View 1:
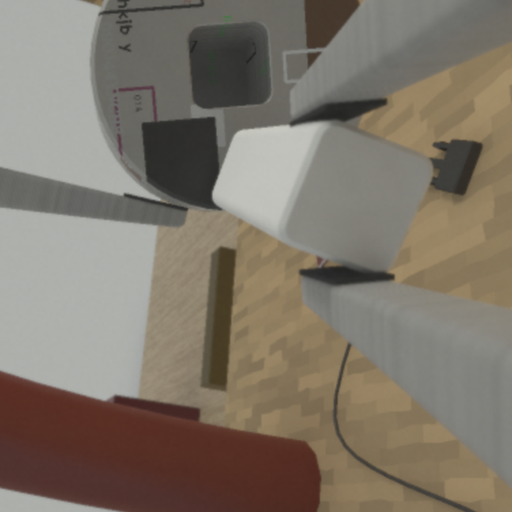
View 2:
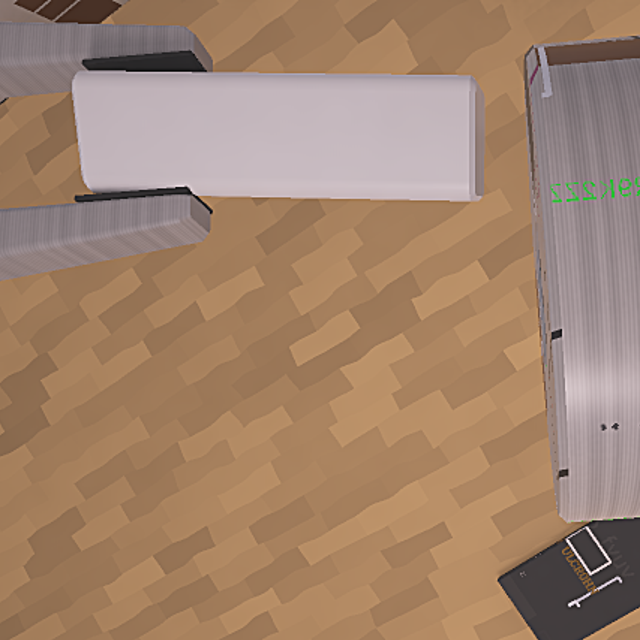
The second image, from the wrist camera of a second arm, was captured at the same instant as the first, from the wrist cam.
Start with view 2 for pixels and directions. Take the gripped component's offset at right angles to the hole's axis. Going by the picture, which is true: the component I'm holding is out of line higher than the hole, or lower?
higher
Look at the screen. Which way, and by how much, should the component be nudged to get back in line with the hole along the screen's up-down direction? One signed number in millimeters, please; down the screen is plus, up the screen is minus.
+24 mm
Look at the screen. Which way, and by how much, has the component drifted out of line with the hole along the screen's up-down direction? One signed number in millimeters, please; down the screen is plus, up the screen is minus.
-24 mm
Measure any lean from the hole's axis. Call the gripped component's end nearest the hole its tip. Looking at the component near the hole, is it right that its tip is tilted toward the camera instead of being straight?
Yes
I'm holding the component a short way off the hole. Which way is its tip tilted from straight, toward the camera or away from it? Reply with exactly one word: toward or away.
toward
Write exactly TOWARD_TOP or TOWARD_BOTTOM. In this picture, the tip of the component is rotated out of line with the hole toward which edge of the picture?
TOWARD_BOTTOM
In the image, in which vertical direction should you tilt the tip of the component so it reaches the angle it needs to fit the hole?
Up
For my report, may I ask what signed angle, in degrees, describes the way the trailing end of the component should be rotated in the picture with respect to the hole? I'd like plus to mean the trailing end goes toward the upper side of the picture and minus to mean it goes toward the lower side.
-6°
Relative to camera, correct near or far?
Near
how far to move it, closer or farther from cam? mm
closer, 14 mm
